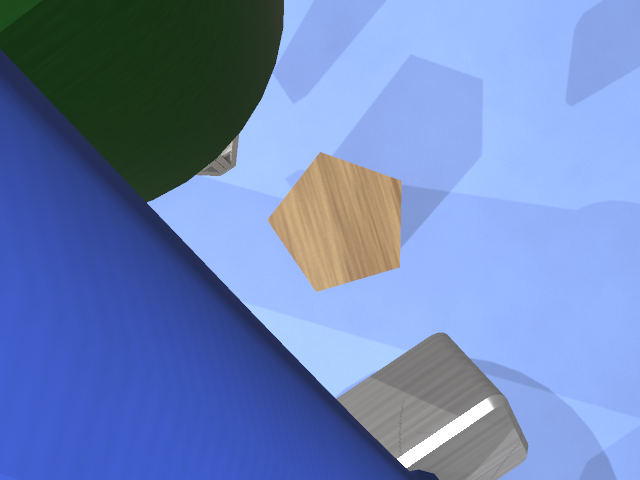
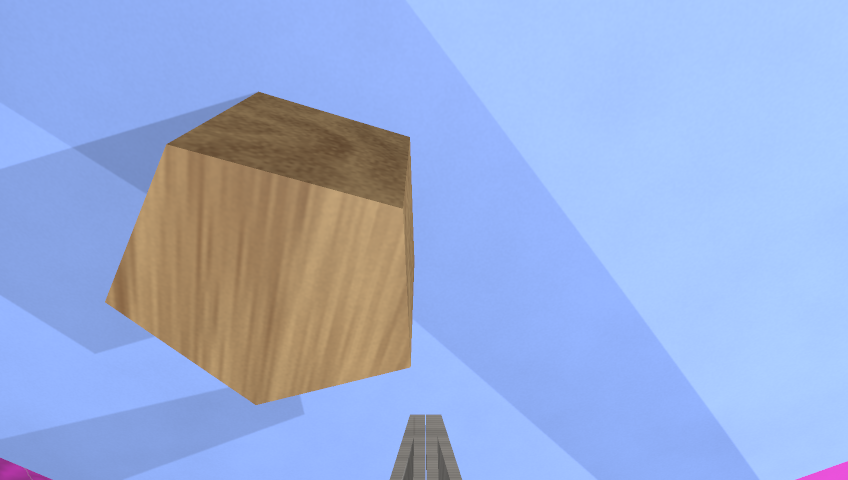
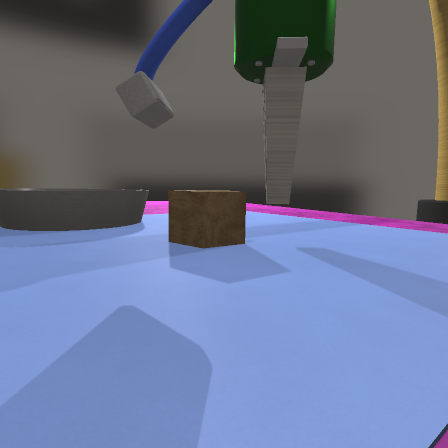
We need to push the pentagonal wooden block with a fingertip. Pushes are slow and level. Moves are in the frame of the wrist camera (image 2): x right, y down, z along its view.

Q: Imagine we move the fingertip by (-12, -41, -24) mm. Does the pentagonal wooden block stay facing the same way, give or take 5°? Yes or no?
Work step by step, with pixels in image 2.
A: The push goes from (425, 436) to (364, 282).
In image 2, it goes mostly up.
The center of mass is at (299, 244). Projected to the push's height, it's at (287, 267).
The push's line passes right of the center of mass.
Pushing up, right of the center of mass, turns it counterclockwise.
Answer: No

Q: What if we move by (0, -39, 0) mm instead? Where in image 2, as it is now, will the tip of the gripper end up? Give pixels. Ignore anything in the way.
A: (425, 277)

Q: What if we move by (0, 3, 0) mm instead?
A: (425, 449)
